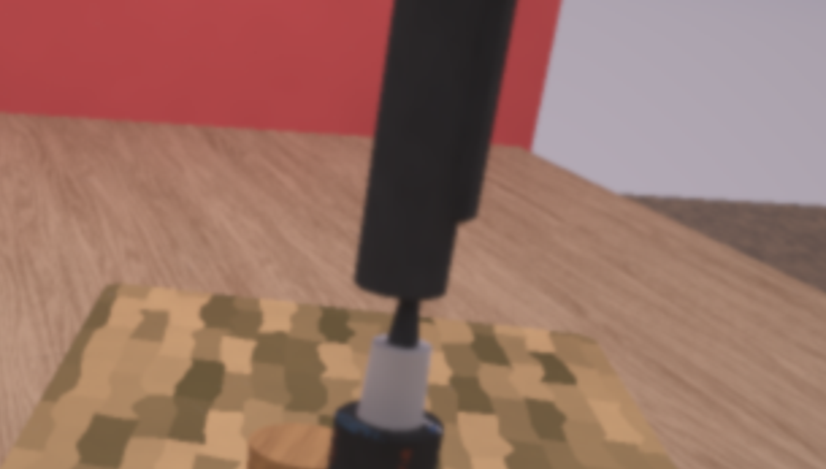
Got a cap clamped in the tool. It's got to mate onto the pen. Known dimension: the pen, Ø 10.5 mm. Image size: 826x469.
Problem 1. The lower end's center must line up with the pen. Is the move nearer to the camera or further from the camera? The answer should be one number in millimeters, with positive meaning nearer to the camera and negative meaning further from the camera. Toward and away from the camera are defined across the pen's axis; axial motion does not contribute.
-1

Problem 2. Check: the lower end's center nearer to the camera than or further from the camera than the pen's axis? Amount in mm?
Nearer, 1 mm

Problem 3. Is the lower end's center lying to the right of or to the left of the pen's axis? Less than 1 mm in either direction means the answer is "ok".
Left
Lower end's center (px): (399, 287)
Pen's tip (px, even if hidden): (410, 292)
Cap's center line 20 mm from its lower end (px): (421, 150)
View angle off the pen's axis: 75.7 deg
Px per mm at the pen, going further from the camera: 1.7

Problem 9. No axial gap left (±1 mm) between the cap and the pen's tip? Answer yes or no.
Yes
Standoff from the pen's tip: 1 mm
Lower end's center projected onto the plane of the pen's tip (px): (398, 291)
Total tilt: 0.0 deg
